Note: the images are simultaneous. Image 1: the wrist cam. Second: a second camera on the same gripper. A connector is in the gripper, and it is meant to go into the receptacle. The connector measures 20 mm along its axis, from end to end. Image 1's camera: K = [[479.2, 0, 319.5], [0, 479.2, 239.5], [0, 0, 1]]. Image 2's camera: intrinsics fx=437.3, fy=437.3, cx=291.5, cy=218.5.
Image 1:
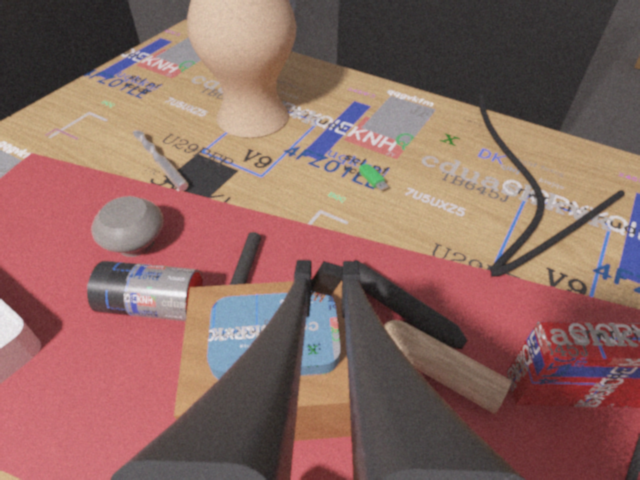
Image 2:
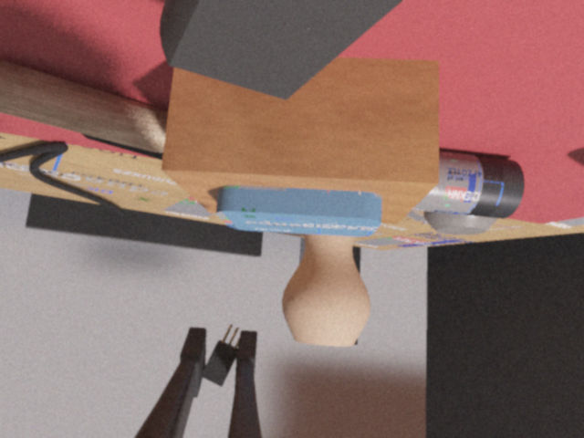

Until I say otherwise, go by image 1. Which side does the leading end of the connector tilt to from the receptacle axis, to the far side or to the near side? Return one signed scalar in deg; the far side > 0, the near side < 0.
0
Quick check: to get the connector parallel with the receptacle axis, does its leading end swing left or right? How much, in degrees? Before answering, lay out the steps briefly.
Leading end at (314, 297)
20 mm back along its center line: (333, 269)
If it were straight, that would be at (314, 267)
The difference has a component of 19.1 px right
At about 2.57 px/mm, that's 19.1 / 2.57 = 7.4 mm
Its rear end leans asin(7.4 / 20) = 22° that way, so its leading end points left
So: right, 22°
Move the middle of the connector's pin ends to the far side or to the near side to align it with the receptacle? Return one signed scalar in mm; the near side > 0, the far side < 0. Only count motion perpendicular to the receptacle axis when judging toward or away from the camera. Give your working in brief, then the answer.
Image 1: leading end at (314, 297), receptacle at (314, 346)
Image 2: leading end at (237, 327), receptacle at (247, 217)
Let g be the gap along the axis, d the offset away from image 1's camera, and s the offset to the right in image 1
s ≈ 0.1 mm
In image 1 it looks 20.1 mm out along the axis: 0.49 g + 0.87 d = 20.1
In image 2 it looks 41.2 mm out along the axis: 0.98 g + 0.19 d + 0.02 s = 41.2
Solving: g = 42.2 mm, d = -0.6 mm
So: -0.6
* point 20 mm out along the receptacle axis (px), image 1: (314, 324)
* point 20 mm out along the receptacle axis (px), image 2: (243, 268)
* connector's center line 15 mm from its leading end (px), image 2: (219, 366)
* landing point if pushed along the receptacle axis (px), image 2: (247, 216)
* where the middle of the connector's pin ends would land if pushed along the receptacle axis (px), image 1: (314, 347)
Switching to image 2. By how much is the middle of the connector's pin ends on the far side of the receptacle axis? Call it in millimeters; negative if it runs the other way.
-0.6
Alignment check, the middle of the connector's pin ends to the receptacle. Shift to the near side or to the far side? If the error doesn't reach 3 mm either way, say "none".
none
